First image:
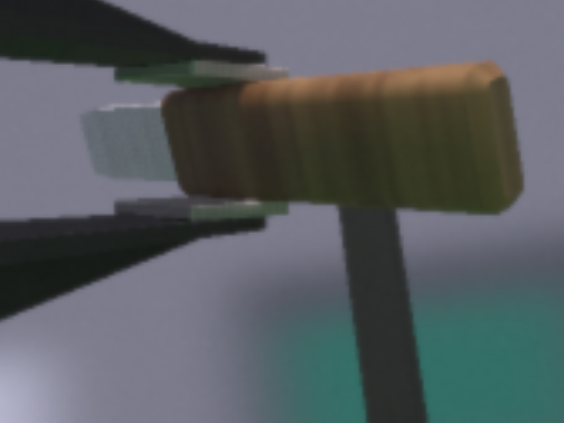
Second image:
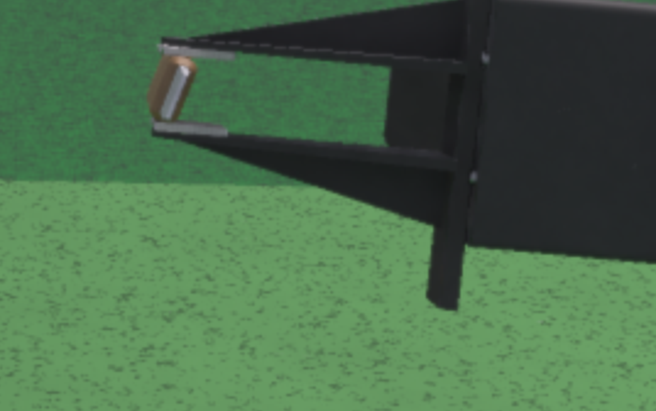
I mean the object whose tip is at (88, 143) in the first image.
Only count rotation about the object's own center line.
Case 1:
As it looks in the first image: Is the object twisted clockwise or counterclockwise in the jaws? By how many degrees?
16 degrees counterclockwise
